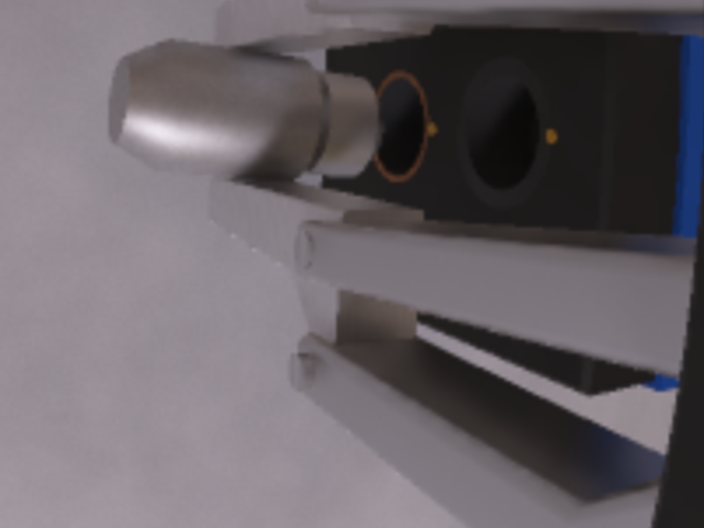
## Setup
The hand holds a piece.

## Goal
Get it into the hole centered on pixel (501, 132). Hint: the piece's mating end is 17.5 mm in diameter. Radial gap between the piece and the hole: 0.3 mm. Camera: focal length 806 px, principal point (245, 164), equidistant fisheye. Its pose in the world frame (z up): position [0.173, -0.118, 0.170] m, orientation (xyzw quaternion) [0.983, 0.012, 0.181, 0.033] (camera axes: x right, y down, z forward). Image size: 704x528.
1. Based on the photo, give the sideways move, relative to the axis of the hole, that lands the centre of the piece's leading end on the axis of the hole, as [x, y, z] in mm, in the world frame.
[0.0, 0.5, 23.5]
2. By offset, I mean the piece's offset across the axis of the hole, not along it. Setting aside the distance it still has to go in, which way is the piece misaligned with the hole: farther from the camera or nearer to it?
Farther
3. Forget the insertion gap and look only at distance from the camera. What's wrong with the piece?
Too far from the camera.
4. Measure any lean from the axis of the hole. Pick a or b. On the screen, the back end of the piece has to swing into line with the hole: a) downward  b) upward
a
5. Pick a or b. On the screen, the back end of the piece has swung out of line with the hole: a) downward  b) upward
b
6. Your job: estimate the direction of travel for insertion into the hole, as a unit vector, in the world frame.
[1.00, 0.00, 0.00]
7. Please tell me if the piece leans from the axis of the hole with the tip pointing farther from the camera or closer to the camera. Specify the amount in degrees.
1.0° farther
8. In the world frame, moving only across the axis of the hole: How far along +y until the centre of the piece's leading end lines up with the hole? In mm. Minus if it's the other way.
0.5
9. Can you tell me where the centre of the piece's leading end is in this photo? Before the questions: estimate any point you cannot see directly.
(364, 128)
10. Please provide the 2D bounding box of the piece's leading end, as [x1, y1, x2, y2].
[347, 93, 383, 163]
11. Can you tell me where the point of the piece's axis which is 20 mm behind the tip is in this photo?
(259, 115)
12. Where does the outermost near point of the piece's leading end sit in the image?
(383, 129)
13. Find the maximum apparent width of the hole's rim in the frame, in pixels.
115
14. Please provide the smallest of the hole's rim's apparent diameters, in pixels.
71
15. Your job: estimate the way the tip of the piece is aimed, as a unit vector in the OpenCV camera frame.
[0.92, 0.08, 0.38]
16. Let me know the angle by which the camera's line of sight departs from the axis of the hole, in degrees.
50.9
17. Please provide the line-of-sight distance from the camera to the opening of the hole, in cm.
12.8 cm
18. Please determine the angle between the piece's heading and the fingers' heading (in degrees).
88.8
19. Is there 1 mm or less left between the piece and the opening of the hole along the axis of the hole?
No
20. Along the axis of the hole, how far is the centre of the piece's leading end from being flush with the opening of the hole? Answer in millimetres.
11.5 mm
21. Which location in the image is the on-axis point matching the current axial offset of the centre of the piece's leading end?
(441, 130)
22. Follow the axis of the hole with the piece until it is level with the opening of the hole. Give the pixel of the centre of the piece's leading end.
(420, 130)
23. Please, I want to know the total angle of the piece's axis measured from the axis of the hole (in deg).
4.3
